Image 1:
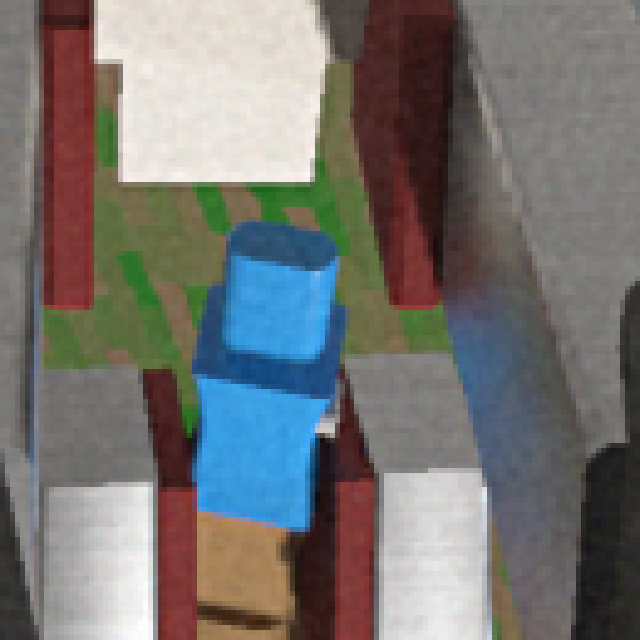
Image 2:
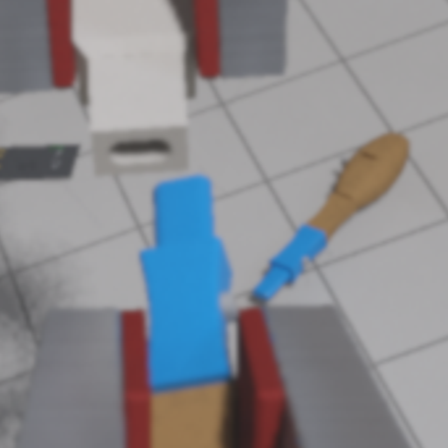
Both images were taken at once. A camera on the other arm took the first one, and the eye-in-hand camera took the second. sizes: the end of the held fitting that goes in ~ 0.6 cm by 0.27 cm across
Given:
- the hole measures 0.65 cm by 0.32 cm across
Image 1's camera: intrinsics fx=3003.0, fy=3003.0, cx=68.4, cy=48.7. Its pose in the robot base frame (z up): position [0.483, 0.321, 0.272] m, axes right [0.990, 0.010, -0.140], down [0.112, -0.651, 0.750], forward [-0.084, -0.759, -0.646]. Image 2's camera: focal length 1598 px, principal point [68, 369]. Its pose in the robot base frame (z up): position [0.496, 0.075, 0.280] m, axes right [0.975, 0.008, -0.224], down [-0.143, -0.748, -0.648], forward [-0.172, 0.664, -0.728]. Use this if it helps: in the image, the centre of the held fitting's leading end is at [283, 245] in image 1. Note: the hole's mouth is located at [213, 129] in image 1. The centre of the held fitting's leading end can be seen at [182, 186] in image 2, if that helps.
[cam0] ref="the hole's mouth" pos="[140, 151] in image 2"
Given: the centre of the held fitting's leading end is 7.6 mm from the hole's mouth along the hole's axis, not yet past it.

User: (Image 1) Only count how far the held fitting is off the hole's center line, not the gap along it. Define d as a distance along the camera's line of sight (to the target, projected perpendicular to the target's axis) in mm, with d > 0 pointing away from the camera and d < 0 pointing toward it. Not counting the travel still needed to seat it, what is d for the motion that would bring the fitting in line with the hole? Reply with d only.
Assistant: 2

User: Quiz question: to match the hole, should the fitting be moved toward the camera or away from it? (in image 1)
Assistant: Away from it

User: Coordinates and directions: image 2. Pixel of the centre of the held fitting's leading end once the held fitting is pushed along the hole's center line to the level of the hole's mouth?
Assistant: [178, 133]

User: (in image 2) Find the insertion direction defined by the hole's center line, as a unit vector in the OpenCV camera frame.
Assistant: [-0.01, -0.79, 0.61]

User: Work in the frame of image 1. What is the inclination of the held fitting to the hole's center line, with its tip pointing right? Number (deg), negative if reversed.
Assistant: +1

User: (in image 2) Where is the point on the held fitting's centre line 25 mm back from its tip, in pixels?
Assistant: [192, 391]

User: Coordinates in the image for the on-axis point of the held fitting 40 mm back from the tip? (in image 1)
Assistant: [237, 576]

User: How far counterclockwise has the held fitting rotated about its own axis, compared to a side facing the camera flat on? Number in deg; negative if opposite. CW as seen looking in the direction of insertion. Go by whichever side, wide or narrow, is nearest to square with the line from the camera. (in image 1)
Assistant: +3

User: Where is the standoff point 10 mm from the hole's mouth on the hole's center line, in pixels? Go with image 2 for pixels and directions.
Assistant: [143, 222]

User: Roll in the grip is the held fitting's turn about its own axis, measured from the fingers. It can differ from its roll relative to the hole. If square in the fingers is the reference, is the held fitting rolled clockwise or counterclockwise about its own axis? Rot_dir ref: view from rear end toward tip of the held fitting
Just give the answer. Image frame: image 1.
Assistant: Counterclockwise

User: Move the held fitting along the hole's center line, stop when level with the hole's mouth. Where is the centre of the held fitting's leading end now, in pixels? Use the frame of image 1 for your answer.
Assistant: [291, 164]

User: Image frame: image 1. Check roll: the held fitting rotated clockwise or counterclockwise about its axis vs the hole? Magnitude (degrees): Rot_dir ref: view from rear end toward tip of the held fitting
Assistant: Counterclockwise, 12 degrees

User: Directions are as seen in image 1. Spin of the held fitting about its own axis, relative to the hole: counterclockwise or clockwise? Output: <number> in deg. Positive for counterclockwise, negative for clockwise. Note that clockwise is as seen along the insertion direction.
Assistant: +12

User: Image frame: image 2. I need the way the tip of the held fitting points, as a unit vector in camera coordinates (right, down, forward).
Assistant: [0.01, -0.80, 0.60]

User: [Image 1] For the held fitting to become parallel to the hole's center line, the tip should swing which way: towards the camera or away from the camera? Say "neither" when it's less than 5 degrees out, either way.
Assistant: neither

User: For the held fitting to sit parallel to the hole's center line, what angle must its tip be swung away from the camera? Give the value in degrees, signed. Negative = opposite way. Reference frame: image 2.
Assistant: +1
